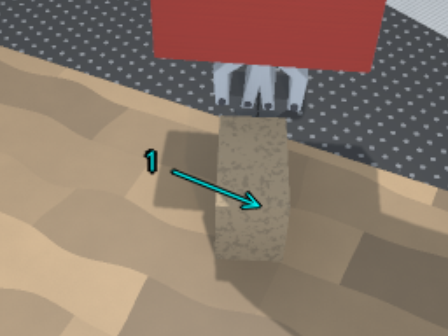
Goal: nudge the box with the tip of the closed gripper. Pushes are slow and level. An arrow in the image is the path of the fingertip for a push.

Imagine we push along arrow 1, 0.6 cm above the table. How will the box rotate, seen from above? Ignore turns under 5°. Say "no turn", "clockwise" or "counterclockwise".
clockwise
